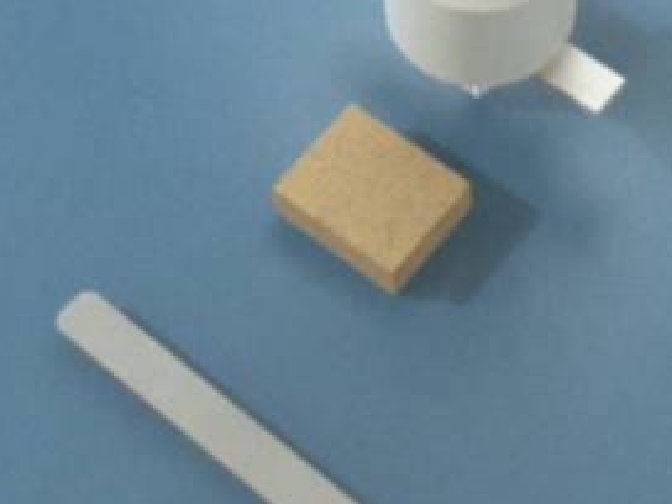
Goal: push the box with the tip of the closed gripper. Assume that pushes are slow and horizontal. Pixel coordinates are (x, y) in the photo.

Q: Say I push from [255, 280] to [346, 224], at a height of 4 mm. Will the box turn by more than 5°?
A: No
